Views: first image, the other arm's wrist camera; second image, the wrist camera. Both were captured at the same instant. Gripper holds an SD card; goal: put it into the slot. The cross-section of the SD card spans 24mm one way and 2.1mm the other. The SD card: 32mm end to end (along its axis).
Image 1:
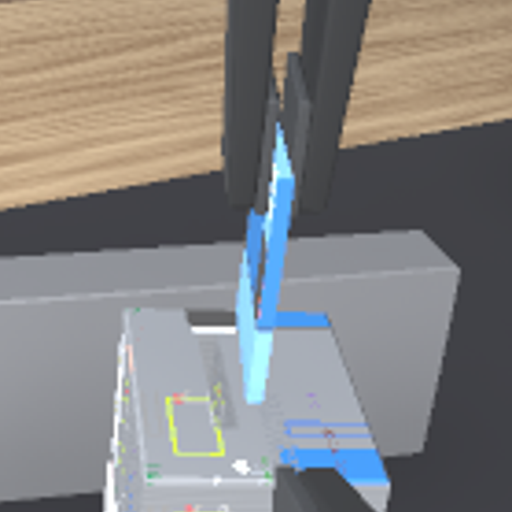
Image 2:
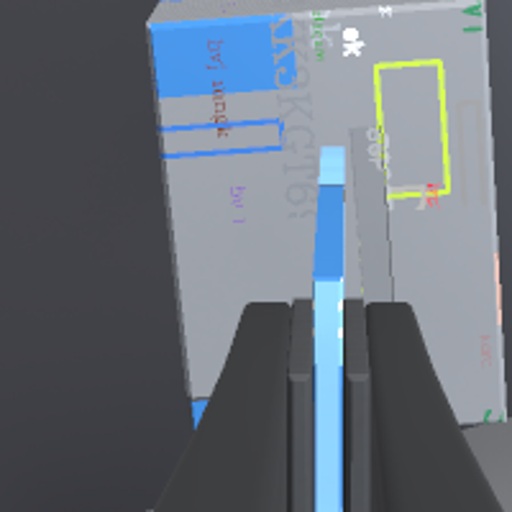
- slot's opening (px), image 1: [216, 377]
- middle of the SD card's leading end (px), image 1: [248, 355]
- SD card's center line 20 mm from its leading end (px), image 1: [266, 224]
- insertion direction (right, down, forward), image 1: [-0.03, 0.90, 0.44]
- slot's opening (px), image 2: [374, 250]
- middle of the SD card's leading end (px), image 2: [332, 269]
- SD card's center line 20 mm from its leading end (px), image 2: [329, 362]
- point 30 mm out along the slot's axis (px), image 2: [385, 398]
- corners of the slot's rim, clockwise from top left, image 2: [349, 127], [381, 125], [398, 367], [367, 370]
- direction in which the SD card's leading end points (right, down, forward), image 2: [0.01, -0.22, 0.98]
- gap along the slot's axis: 3.6 mm
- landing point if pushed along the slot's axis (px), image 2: [332, 255]
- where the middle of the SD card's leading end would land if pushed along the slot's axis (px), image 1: [245, 377]
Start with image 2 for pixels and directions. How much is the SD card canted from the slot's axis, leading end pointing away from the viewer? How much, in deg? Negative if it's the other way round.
+1
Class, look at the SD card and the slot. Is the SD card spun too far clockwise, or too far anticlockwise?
clockwise
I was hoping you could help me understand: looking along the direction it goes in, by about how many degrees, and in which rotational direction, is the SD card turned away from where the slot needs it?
4° clockwise
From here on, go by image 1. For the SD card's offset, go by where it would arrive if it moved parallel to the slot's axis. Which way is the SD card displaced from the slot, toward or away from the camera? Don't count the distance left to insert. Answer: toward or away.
away
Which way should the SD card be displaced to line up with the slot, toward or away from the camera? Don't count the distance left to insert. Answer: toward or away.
toward
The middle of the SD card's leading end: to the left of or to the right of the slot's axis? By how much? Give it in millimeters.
4.0 mm right
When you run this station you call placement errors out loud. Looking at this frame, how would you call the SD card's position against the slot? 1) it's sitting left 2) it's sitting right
2
